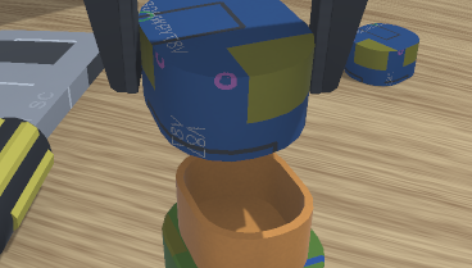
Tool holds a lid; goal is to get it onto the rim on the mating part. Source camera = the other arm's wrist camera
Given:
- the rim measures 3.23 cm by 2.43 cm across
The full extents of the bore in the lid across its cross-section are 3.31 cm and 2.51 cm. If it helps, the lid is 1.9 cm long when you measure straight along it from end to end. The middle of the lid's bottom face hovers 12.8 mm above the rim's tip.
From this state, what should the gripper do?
Swing the lid's top 6.3° further from the camera, pivoting on its leading end. Move the lid 4.4 mm to the right and 11.8 mm nearer to the camera. Then push it straight on.
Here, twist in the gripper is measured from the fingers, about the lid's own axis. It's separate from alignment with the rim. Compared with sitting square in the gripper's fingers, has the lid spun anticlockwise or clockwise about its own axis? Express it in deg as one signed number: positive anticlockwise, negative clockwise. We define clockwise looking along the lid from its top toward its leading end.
21.2
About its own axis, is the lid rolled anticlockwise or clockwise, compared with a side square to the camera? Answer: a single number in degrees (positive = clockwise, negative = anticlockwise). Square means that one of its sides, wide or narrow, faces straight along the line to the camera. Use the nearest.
-22.4
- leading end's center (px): (222, 102)
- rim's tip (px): (242, 186)
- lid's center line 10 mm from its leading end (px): (223, 61)
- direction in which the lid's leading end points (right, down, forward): [-0.03, 0.71, 0.70]
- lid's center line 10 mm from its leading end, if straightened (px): (222, 59)
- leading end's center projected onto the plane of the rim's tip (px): (222, 154)
